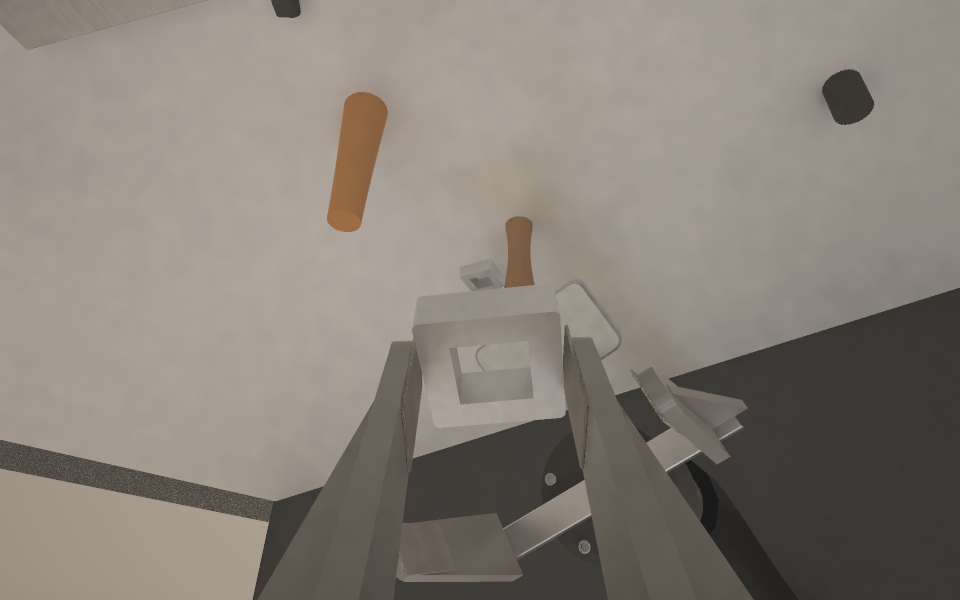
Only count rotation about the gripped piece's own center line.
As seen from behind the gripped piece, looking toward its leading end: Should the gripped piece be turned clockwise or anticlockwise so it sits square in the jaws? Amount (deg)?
6° clockwise
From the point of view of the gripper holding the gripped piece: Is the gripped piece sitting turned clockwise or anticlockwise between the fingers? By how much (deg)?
6° anticlockwise
